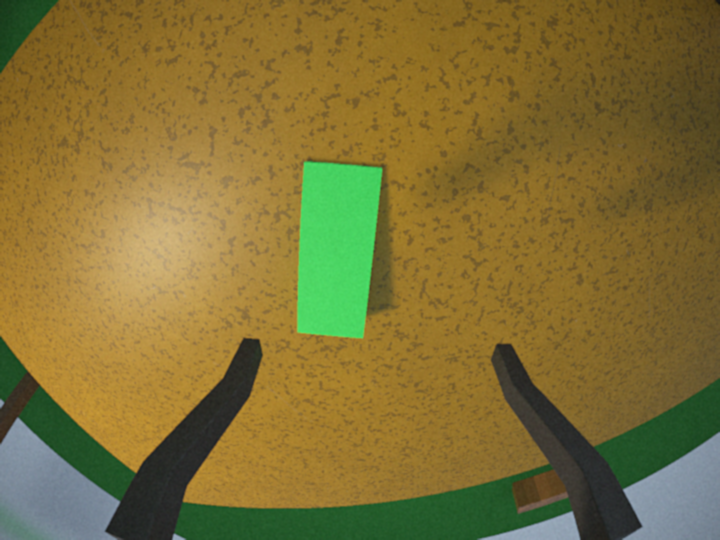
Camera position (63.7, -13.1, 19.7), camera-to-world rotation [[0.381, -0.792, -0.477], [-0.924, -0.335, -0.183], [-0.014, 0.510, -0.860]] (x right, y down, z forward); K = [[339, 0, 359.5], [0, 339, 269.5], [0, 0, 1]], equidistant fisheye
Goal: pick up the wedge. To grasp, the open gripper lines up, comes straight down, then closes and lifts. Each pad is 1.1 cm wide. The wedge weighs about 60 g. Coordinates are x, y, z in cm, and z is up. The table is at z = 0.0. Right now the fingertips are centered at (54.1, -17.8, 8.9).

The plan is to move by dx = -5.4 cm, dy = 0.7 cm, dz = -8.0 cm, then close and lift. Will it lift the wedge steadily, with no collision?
Yes.

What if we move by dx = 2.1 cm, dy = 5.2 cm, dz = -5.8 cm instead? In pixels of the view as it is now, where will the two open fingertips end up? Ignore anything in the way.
(210, 219) and (403, 222)

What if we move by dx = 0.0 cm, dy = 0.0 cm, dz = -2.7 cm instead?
(274, 311) and (478, 316)

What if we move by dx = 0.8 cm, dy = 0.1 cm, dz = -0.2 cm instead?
(263, 332) and (499, 337)

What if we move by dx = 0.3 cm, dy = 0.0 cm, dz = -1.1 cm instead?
(268, 327) and (490, 332)
